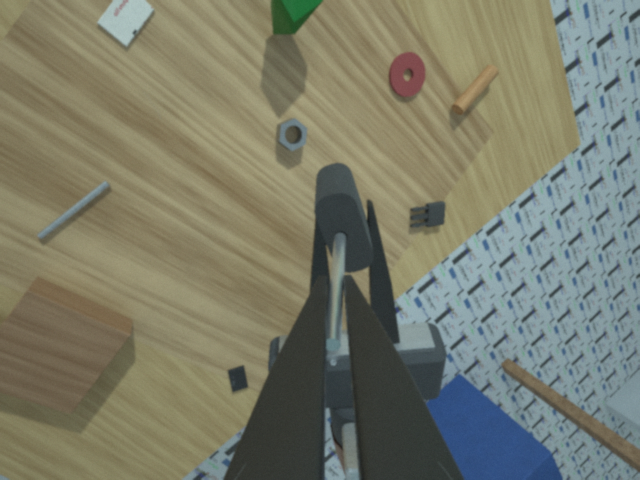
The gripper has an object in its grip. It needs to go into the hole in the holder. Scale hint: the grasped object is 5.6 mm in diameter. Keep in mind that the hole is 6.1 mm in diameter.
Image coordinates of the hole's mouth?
(340, 237)
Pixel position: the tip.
(340, 237)
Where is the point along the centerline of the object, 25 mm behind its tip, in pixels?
(337, 268)
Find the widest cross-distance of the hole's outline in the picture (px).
12 px
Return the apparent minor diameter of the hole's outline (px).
11 px
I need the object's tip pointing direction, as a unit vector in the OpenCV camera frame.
[0.08, -0.52, 0.85]
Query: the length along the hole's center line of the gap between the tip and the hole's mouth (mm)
5.0 mm
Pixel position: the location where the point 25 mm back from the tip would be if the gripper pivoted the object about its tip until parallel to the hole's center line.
(342, 268)
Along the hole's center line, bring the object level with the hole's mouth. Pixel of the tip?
(339, 232)
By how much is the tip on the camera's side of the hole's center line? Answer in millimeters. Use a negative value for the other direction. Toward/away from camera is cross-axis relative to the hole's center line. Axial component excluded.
+2.8
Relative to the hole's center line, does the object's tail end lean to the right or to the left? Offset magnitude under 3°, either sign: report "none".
Left
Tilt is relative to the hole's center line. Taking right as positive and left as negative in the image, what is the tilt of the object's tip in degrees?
4°
